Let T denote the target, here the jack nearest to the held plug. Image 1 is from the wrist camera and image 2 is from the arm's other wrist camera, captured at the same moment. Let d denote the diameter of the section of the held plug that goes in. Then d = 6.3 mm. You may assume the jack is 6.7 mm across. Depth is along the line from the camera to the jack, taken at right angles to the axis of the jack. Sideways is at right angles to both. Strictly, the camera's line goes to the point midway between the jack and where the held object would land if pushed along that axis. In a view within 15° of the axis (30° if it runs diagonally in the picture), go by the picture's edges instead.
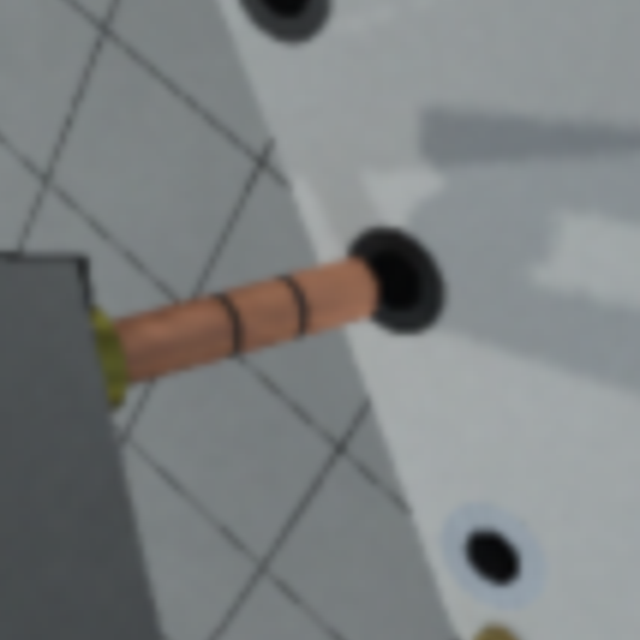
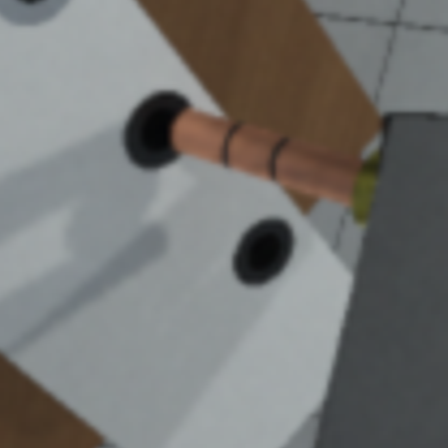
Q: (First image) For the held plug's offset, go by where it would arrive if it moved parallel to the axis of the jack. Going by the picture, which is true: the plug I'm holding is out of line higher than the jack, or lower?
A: higher
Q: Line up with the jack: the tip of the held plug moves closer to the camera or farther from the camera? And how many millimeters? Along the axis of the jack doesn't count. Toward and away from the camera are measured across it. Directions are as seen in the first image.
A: 1.7 mm closer
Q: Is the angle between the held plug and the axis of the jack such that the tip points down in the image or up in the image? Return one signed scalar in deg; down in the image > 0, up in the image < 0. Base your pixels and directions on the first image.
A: 16
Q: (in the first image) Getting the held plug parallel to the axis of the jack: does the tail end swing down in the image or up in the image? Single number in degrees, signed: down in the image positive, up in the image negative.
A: 16
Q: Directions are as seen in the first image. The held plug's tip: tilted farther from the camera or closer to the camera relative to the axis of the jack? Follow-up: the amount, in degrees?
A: 12° closer
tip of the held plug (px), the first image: (363, 286)
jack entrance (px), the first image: (394, 281)
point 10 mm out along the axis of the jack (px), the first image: (338, 322)
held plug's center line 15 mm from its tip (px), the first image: (237, 321)
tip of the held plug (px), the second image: (181, 128)
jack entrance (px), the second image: (159, 130)
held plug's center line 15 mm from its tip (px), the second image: (272, 157)
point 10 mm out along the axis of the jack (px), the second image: (200, 156)
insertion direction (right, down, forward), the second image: [-0.67, -0.26, 0.70]
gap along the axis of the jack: 2.3 mm
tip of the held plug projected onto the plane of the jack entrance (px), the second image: (172, 123)
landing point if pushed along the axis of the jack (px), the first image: (376, 277)
